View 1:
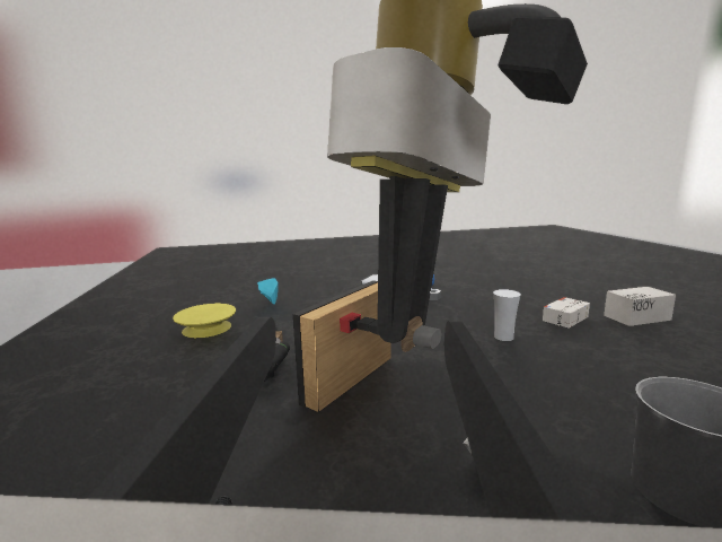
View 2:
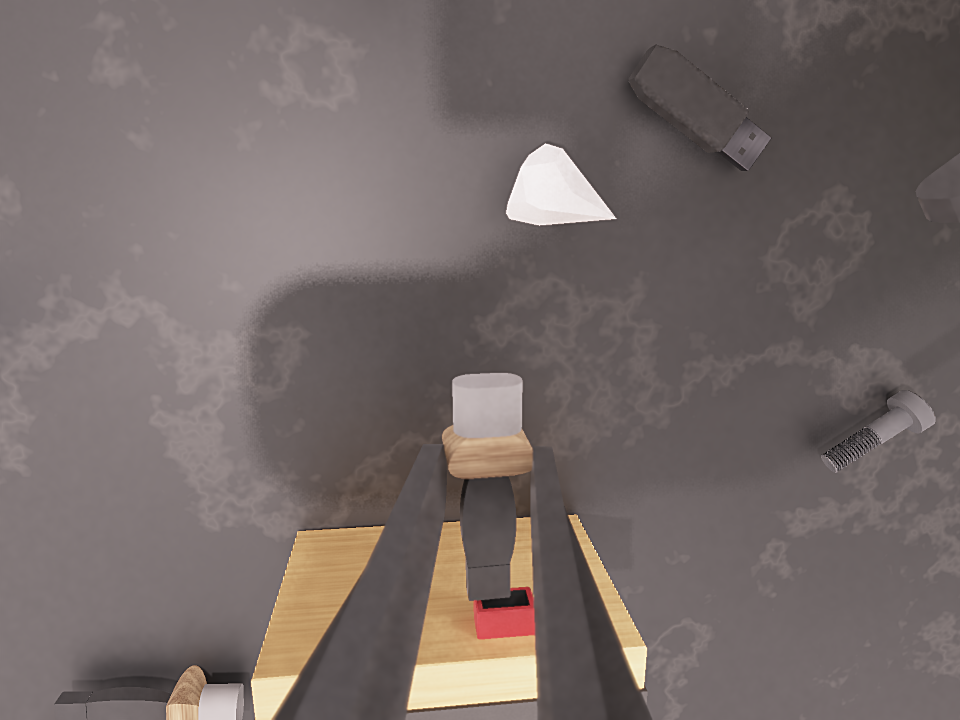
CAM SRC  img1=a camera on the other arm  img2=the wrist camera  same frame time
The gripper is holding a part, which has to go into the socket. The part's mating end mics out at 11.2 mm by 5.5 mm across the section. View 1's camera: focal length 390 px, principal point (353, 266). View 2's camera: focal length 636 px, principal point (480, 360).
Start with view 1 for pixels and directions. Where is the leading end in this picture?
(361, 322)
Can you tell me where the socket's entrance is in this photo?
(355, 323)
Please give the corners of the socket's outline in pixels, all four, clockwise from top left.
(349, 322), (360, 316), (360, 325), (350, 331)
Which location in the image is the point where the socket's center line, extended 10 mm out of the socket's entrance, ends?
(366, 326)
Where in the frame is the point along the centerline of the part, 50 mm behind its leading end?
(422, 335)
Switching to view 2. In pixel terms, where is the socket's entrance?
(504, 599)
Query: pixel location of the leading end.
(487, 592)
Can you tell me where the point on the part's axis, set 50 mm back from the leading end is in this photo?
(487, 419)
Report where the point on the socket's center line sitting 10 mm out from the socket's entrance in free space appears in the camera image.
(504, 566)
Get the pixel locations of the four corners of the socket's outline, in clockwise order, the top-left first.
(479, 592), (525, 589), (530, 605), (482, 609)
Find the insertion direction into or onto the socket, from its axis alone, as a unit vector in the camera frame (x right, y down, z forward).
[0.00, 0.96, 0.26]
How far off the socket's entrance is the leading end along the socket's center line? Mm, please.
2.1 mm
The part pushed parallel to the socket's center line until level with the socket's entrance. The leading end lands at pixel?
(487, 599)
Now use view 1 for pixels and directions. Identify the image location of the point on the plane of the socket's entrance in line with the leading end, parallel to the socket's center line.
(358, 322)
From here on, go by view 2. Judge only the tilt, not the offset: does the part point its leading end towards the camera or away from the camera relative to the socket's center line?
away
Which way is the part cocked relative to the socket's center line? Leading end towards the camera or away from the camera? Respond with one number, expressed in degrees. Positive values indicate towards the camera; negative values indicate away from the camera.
-1.6
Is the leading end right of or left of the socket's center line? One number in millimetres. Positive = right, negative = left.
-4.5
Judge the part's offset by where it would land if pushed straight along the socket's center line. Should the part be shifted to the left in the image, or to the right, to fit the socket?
It should be shifted to the right.
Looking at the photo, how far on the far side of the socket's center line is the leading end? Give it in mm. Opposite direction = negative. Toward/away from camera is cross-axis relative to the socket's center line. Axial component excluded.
-0.4
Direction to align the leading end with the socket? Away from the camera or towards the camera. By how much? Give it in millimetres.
away, 0.4 mm
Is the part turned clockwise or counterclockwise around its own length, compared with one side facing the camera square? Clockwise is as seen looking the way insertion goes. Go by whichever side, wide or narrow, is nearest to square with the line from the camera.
counterclockwise
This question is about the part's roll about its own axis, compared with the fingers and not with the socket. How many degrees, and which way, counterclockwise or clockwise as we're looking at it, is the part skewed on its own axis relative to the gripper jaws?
11.2 degrees counterclockwise
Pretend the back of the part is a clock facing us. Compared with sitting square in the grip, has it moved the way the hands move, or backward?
It has moved backward, 11.2°.
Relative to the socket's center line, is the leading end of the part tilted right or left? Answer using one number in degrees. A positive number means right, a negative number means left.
0.1
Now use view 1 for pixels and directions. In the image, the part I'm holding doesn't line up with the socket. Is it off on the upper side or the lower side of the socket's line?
upper
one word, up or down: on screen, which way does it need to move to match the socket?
down
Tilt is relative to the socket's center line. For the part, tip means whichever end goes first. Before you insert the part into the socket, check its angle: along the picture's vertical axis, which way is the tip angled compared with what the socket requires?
Down
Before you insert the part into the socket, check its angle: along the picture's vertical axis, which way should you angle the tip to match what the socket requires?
Up
